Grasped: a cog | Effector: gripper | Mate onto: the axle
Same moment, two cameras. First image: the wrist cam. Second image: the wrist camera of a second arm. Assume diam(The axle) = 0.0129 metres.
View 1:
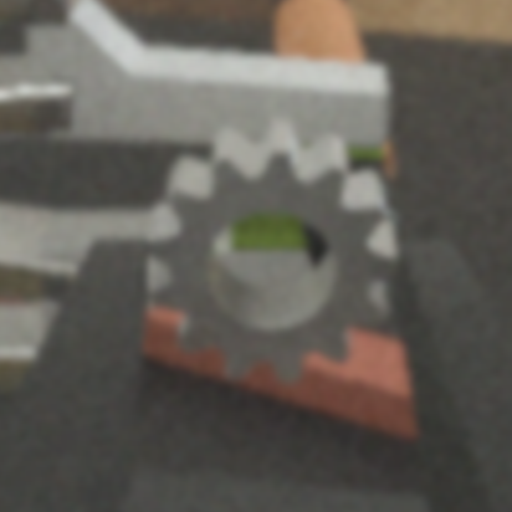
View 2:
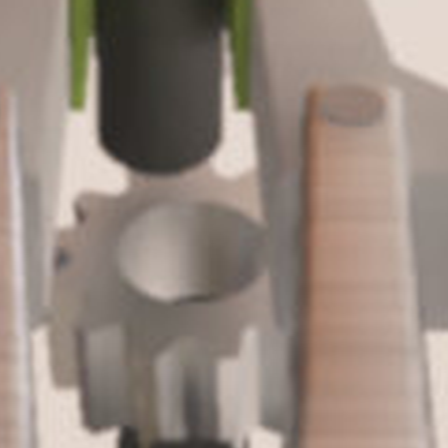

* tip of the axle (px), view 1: [355, 246]
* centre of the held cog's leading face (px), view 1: [272, 233]
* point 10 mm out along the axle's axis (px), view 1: [361, 279]
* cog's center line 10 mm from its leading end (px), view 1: [271, 264]
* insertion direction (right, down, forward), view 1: [0.01, -0.35, 0.94]
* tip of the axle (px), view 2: [159, 150]
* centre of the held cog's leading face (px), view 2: [194, 249]
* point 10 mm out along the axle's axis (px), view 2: [159, 228]
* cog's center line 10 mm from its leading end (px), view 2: [196, 331]
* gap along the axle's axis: 4 mm
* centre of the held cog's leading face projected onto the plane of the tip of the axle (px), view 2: [194, 219]
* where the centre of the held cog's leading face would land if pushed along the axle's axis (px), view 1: [271, 222]
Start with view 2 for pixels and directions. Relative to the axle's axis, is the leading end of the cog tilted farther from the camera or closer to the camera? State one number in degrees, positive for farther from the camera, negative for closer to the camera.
2
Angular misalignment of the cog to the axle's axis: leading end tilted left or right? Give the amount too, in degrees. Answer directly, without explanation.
2° left
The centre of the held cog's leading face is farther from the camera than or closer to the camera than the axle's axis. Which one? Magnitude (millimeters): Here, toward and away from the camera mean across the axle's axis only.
11 mm closer
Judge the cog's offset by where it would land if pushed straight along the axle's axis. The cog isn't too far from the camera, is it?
No, it isn't.
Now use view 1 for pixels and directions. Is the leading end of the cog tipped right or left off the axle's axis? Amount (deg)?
1° right
